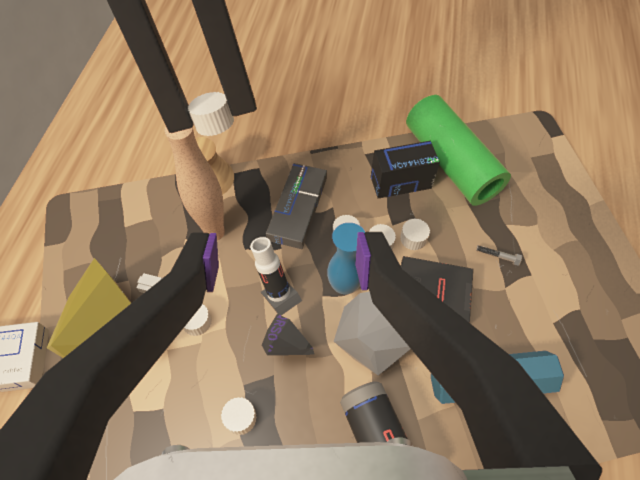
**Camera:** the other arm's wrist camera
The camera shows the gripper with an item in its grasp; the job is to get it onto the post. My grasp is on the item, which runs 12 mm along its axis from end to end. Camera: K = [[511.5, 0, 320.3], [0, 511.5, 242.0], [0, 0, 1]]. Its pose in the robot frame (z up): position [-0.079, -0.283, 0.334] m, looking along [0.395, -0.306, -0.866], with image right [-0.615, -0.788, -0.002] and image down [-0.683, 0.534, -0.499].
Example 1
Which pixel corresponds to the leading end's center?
[215, 124]
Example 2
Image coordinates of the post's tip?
[260, 244]
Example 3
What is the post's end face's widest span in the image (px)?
21 px
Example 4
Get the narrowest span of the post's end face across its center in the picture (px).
14 px
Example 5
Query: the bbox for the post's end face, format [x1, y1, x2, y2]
[250, 237, 270, 252]
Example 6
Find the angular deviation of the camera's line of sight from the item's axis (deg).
59°
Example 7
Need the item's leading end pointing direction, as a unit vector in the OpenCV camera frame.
[0.17, 0.67, 0.72]
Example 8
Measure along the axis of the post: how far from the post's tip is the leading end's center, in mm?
90 mm
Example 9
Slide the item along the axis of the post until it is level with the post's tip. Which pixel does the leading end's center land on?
[260, 240]
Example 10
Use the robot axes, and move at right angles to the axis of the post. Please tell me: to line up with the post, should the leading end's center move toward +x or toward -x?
-x
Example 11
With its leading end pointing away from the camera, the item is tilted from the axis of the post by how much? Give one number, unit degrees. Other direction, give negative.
0
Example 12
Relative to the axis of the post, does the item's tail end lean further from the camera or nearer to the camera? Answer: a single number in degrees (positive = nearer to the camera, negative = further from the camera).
0
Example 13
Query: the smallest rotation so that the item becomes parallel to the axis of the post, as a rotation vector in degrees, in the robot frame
[0, 0, 0]
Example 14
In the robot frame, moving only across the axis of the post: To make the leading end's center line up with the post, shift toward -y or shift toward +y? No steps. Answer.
+y
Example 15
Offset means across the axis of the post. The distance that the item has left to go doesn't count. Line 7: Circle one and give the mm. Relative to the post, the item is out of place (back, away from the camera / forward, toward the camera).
Back, away from the camera, 3 mm
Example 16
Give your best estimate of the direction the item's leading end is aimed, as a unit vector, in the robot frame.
[-0.28, 0.00, -0.96]
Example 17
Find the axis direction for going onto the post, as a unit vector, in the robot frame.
[-0.28, 0.00, -0.96]
